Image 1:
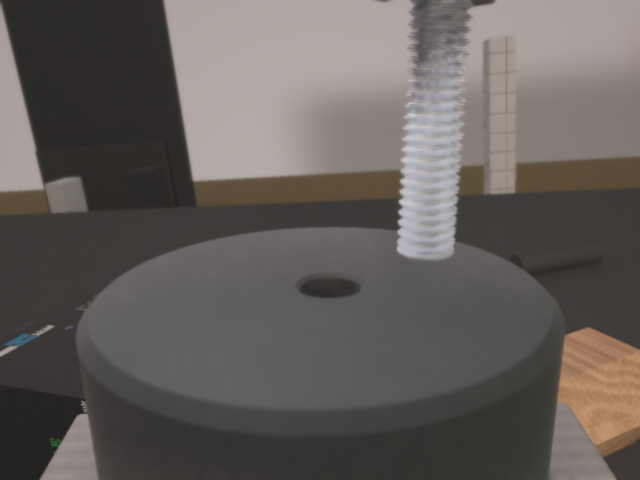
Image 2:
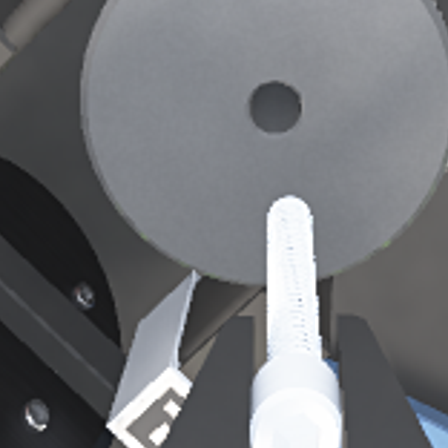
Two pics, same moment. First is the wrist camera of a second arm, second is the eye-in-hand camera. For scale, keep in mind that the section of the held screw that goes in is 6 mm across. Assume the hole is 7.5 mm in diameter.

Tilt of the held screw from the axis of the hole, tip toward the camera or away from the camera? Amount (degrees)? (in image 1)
0 degrees
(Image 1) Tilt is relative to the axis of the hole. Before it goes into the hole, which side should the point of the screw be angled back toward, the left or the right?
It should be angled back toward the right.
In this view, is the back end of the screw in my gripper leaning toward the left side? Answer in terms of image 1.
No
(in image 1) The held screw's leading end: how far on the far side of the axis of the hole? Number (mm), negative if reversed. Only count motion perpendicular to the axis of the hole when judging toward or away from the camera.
-6
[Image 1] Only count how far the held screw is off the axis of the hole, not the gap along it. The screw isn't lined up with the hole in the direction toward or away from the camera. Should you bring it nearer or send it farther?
Farther
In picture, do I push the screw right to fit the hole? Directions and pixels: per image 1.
No
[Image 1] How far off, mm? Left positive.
-11 mm
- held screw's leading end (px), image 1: (424, 252)
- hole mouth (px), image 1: (330, 284)
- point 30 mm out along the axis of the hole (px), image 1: (325, 17)
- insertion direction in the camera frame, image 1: [0.02, 0.96, 0.28]
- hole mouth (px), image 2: (275, 109)
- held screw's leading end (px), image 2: (289, 216)
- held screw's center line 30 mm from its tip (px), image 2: (294, 381)
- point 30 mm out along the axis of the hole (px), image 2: (270, 230)
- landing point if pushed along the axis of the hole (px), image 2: (289, 193)
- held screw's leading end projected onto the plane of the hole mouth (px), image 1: (423, 306)
